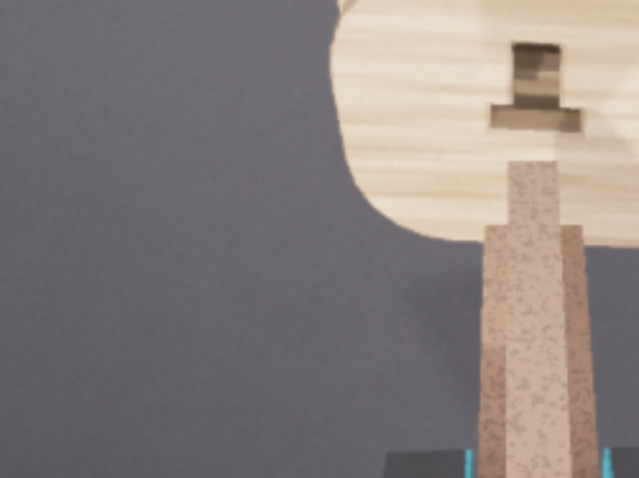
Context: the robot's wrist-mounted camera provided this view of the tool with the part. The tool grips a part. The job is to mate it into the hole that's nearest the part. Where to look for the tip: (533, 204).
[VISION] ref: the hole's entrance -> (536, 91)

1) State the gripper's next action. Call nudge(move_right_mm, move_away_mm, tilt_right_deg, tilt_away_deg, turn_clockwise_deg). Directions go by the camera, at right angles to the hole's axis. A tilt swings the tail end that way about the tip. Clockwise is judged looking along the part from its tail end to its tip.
nudge(0.2, -0.4, -1, 2, 2)

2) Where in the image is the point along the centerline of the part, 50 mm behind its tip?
(538, 447)

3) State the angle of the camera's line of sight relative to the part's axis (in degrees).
38°

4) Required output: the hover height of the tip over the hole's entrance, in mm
30 mm

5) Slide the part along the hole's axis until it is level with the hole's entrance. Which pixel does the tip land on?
(535, 93)
